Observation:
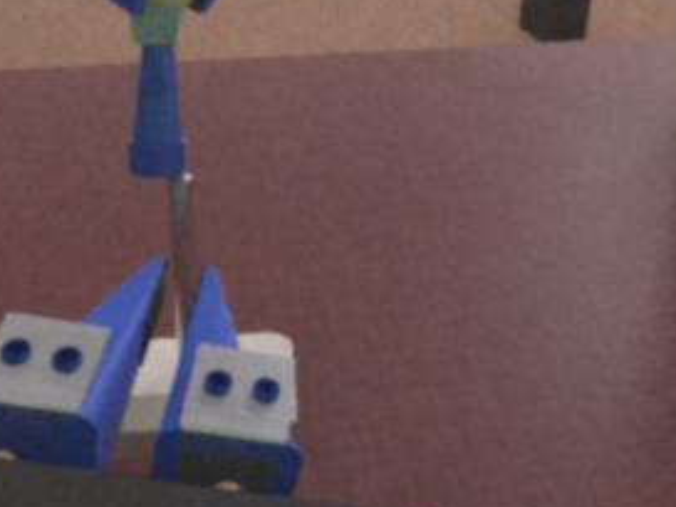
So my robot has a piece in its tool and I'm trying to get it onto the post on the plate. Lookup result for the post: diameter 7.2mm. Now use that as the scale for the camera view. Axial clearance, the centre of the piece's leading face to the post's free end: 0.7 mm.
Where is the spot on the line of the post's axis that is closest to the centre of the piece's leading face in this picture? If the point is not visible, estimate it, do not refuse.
(179, 171)
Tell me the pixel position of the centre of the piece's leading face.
(157, 171)
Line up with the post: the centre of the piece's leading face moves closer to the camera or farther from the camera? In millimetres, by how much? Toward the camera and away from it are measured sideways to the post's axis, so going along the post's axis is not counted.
Can't tell exactly from this view: somewhere between 14.0 mm closer and 0.0 mm. I'd look again from closer, or from another side.
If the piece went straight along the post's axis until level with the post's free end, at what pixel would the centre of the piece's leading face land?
(157, 173)
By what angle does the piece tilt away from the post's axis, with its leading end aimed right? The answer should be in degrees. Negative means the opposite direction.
-4
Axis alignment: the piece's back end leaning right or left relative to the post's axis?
right
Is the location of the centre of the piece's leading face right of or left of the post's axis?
left
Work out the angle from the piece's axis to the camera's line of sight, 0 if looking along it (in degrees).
74
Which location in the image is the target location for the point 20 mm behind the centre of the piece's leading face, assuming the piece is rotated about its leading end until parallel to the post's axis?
(153, 105)
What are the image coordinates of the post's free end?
(179, 173)
